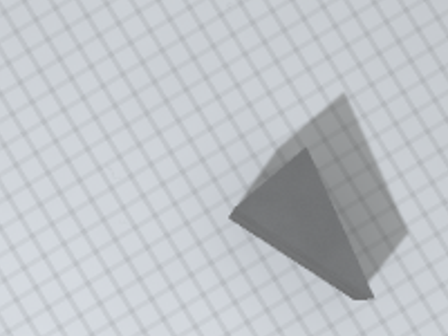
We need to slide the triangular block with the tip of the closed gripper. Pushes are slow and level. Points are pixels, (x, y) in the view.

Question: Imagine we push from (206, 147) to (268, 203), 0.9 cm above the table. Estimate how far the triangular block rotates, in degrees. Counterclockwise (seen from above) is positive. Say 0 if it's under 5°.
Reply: 0
